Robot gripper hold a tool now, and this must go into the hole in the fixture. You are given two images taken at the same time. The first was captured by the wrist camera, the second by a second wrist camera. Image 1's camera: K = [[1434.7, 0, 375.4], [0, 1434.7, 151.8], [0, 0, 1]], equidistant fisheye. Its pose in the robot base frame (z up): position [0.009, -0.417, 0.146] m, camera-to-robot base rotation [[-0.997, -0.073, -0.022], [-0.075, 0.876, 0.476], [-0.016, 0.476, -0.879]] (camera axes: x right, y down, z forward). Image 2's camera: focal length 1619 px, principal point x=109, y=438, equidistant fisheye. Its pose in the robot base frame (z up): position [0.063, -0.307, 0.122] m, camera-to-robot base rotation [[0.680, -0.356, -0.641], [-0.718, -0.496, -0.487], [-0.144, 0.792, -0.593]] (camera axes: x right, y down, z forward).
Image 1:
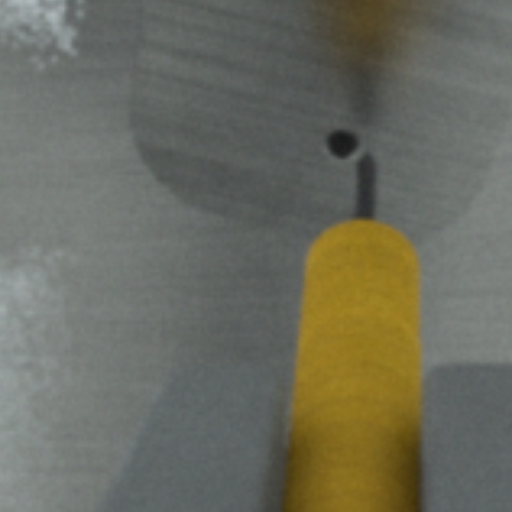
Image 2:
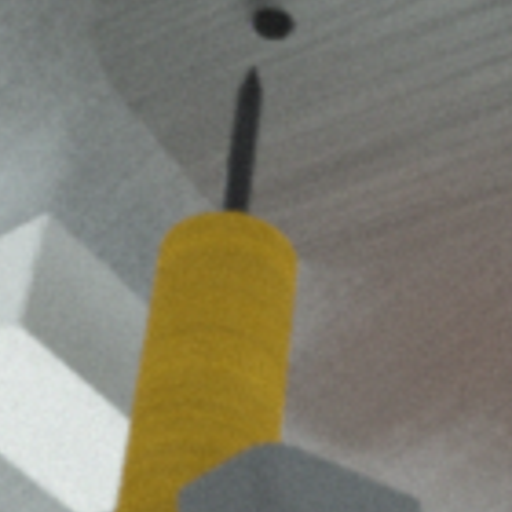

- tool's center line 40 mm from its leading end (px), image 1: x=355, y=441
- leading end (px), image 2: x=253, y=67
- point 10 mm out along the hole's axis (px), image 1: x=337, y=201
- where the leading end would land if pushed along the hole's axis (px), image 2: x=256, y=48

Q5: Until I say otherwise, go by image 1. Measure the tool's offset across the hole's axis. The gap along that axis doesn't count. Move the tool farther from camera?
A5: Yes

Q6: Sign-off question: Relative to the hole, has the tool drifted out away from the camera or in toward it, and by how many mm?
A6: In toward the camera, 0.7 mm
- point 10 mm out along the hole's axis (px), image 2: x=261, y=118
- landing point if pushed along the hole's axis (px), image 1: x=368, y=140
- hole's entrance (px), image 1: x=342, y=145
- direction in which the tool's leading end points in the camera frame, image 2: [0.14, -0.79, 0.59]
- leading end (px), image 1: x=367, y=151
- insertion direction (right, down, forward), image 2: [0.14, -0.79, 0.59]

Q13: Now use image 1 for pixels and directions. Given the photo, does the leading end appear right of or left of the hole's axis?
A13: right
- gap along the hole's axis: 0.0022 m
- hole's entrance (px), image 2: x=272, y=26
